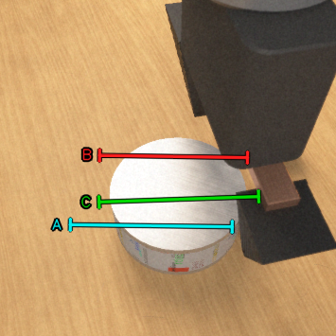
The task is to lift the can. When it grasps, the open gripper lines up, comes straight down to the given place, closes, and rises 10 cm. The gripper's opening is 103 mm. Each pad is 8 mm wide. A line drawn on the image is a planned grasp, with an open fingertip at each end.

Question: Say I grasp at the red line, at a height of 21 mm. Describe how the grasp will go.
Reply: It slips out as the fingers close.
